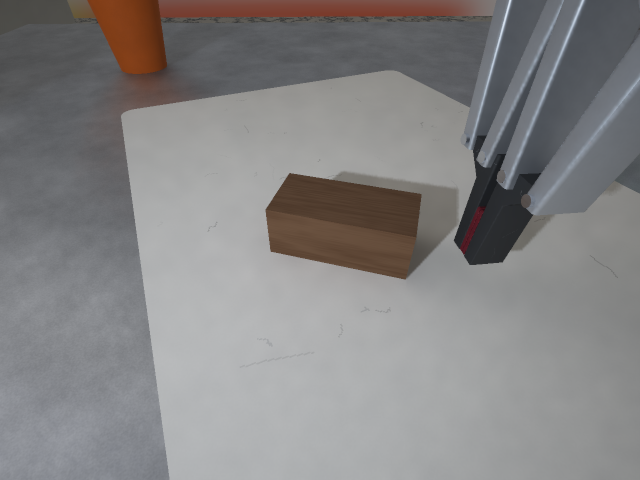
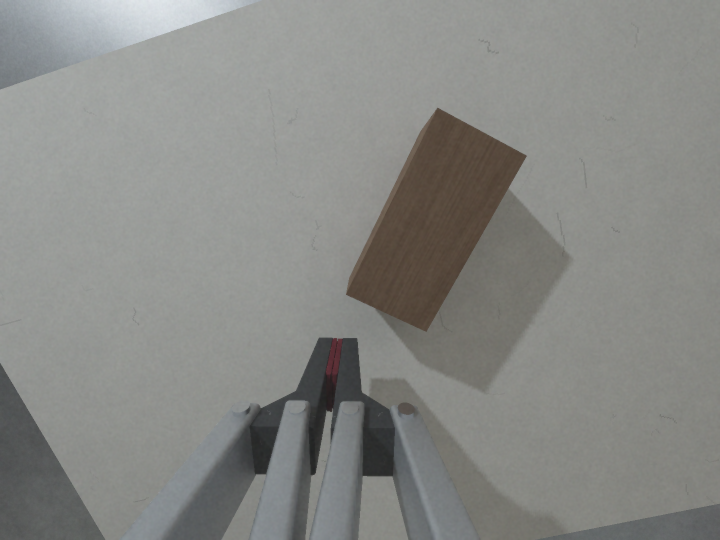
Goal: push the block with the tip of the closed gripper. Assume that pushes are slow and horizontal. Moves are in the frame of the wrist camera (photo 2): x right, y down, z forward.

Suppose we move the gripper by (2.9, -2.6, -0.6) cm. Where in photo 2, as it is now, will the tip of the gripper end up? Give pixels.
(406, 294)

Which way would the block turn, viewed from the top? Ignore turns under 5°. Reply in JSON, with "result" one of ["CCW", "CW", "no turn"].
{"result": "CCW"}
